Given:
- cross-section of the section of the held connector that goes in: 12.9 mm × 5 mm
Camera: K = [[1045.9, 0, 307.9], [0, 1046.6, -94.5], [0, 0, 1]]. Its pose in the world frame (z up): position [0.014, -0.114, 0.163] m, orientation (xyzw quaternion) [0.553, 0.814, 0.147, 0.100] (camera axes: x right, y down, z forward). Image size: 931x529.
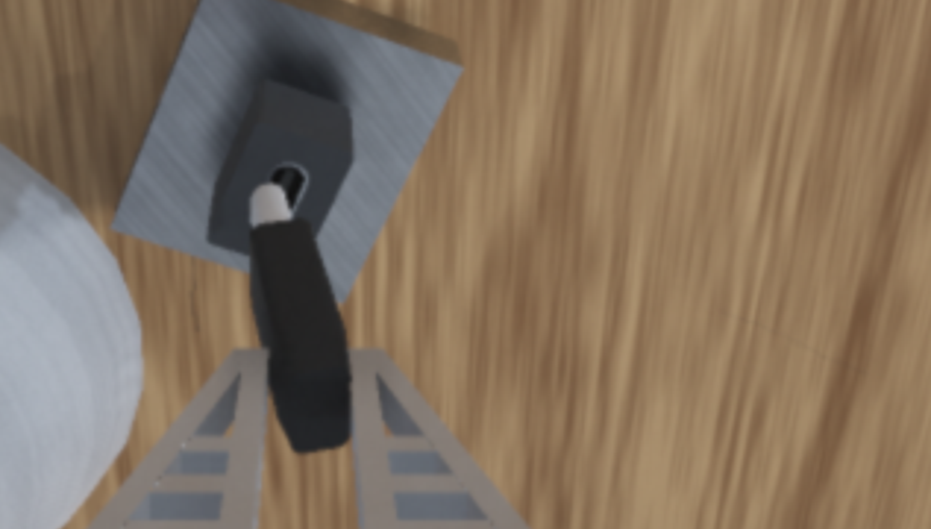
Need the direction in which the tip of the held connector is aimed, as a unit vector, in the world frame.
[0.07, -0.20, -0.98]

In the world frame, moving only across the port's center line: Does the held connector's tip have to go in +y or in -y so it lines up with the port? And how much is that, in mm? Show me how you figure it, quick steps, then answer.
Move right ≈ 1.6 mm, along [-0.32, 0.95, 0.00]
Move away from the camera ≈ 1.1 mm, along [0.95, 0.32, 0.00]
y: 1.6 × 0.95 + 1.1 × 0.32 = 1.9 mm
Answer: +y, 1.9 mm

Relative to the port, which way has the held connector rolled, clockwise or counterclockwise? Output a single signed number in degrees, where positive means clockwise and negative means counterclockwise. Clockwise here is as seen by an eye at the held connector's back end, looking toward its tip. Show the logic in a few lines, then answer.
Across its tip, its midline runs from (251, 220) to (283, 216)
Matched to the port, that would run from (252, 215) to (282, 221)
So it's rolled about 22° counterclockwise
Answer: -22

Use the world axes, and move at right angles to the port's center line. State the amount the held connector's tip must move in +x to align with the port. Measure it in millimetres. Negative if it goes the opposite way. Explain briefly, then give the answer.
Move right ≈ 1.6 mm, along [-0.32, 0.95, 0.00]
Move away from the camera ≈ 1.1 mm, along [0.95, 0.32, 0.00]
x: 1.6 × -0.32 + 1.1 × 0.95 = 0.5 mm
Answer: 0.5

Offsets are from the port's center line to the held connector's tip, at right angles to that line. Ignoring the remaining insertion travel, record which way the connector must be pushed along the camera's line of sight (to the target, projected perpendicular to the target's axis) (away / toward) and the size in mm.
Away, 1.1 mm

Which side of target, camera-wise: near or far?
Near.

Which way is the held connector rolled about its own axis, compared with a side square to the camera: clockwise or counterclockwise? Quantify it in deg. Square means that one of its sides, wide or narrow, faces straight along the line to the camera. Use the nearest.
clockwise, 12°

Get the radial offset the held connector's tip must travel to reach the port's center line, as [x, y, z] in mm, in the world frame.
[0.5, 1.9, 0.0]
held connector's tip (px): (267, 218)
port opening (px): (279, 199)
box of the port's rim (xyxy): [253, 165, 305, 232]
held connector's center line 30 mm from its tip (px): (308, 365)
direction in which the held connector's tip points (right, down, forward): [-0.21, -0.35, 0.91]
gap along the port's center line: 6.4 mm
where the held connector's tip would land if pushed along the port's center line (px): (269, 193)
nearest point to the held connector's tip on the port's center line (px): (278, 224)
